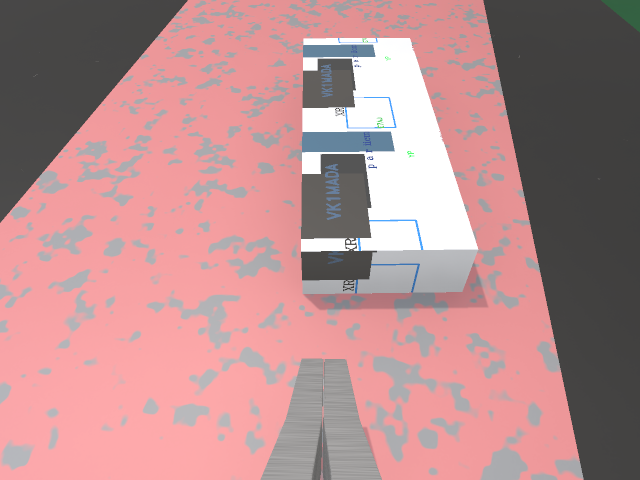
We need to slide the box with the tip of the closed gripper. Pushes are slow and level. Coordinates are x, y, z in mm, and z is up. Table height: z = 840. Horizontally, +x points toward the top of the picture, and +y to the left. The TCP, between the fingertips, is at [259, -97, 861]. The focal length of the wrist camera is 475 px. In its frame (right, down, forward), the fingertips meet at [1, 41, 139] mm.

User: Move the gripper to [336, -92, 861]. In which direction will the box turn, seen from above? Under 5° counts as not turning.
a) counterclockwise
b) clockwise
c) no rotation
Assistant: b

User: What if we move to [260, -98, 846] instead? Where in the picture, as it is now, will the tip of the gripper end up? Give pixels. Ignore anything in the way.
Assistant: [326, 399]

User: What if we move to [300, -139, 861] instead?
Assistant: [440, 270]

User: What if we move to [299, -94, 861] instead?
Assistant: [313, 273]
